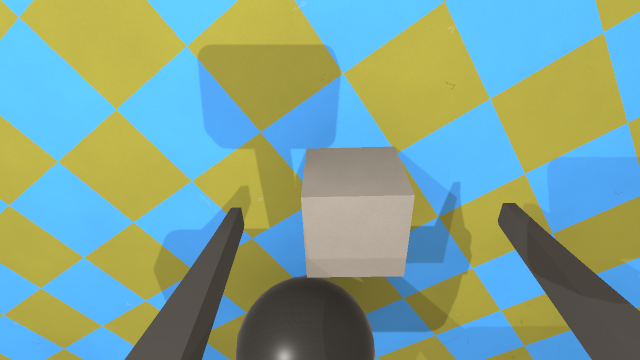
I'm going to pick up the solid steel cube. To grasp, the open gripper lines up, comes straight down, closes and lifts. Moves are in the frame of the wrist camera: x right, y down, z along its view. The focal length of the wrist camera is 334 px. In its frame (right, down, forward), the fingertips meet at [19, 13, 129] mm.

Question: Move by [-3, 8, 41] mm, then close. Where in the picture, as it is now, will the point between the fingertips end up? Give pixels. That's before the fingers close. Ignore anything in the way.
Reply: [351, 220]

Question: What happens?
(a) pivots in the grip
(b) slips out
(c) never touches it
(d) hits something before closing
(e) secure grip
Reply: e

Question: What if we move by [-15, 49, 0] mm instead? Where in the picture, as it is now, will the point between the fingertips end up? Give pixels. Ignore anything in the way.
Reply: [331, 339]

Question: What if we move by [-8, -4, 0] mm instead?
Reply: [349, 204]
